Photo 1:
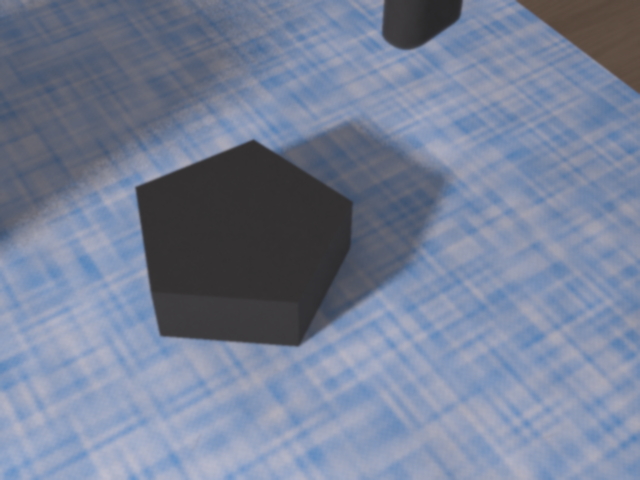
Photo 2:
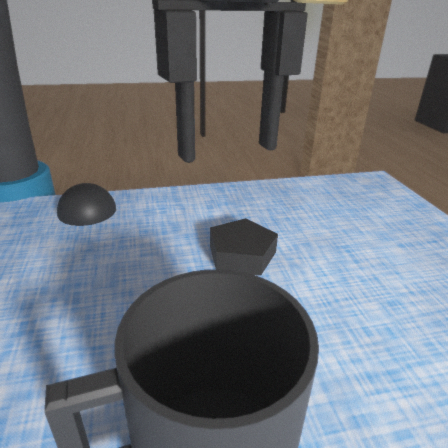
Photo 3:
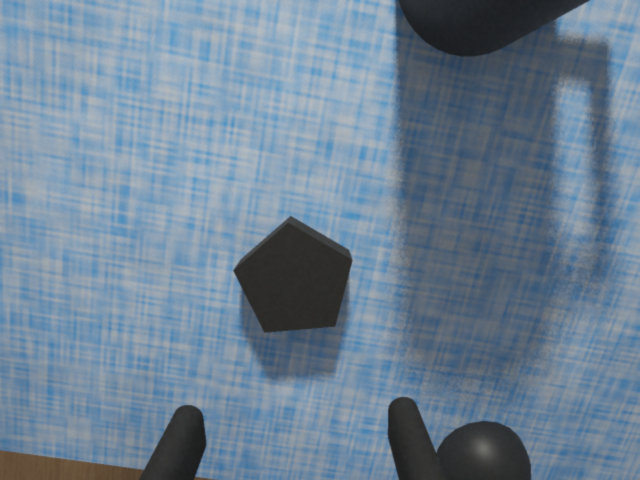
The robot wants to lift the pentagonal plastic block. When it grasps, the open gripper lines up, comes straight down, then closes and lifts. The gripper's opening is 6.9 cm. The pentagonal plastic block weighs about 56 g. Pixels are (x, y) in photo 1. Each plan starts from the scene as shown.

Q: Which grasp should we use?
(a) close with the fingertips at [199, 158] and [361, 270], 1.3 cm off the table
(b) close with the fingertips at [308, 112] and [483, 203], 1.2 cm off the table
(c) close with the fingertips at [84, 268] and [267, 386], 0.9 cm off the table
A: (a)
